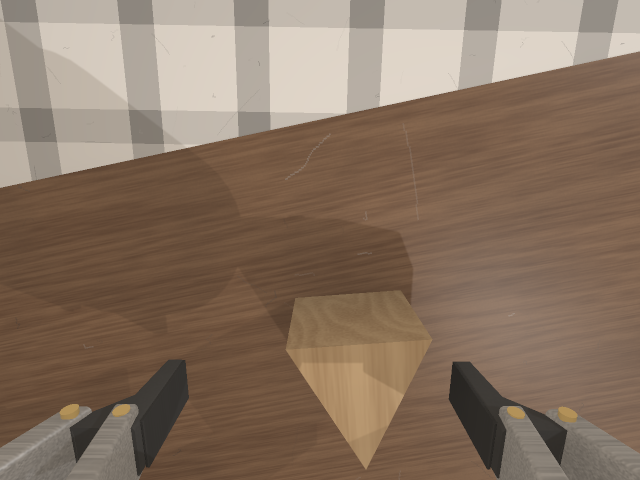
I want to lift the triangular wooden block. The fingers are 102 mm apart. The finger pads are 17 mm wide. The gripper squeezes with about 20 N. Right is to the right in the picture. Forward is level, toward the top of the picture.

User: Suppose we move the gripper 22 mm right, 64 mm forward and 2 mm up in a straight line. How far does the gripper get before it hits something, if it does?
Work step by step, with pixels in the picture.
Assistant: Path of the gripper's tip: [318, 379] to [382, 218]
Height above the table: 27 mm to 29 mm
Nothing is in the way.
Answer: All the way
